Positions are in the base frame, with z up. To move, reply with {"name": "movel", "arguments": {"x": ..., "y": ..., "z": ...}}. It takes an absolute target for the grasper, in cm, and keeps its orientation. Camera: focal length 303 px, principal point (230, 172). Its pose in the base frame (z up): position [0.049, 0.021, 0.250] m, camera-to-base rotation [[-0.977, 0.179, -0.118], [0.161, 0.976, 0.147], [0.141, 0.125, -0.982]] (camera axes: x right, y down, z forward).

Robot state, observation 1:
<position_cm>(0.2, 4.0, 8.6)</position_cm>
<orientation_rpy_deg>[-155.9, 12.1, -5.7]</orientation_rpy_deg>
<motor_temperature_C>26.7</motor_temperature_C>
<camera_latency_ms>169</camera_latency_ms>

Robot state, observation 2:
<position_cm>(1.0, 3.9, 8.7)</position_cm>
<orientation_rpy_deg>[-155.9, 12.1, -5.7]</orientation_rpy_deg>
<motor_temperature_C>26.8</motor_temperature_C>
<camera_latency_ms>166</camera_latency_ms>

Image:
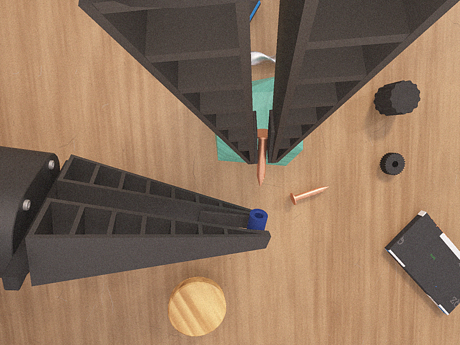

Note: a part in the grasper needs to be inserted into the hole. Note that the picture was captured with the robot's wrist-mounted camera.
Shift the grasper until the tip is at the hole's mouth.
{"name": "movel", "arguments": {"x": 1.2, "y": 5.8, "z": 7.8}}

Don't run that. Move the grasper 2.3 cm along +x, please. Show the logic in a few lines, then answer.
Now at (1.0, 3.9, 8.7)
Move by (2.3, 0.0, 0.0)
x: 1.0 + 2.3 = 3.3
y: 3.9 + 0.0 = 3.9
z: 8.7 + 0.0 = 8.7
Answer: {"name": "movel", "arguments": {"x": 3.3, "y": 3.9, "z": 8.7}}

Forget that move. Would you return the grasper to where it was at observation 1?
{"name": "movel", "arguments": {"x": 0.2, "y": 4.0, "z": 8.6}}
